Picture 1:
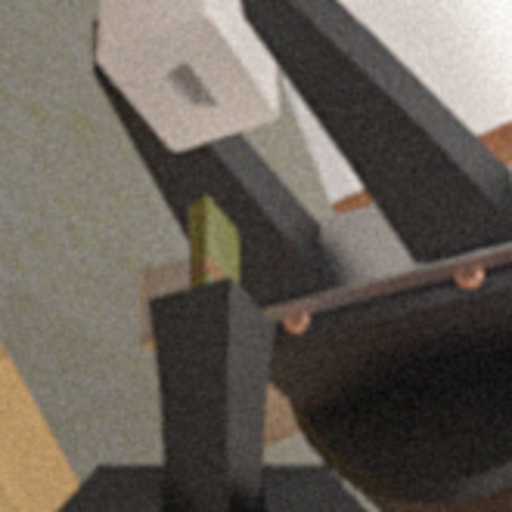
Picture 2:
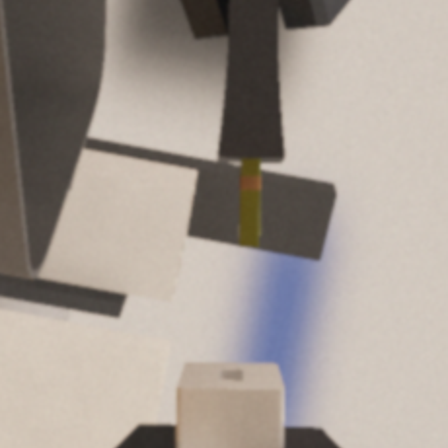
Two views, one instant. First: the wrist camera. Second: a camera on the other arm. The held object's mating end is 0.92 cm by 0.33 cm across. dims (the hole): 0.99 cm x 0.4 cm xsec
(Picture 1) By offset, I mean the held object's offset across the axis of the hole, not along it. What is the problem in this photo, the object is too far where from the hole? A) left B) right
B
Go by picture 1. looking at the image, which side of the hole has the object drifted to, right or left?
right
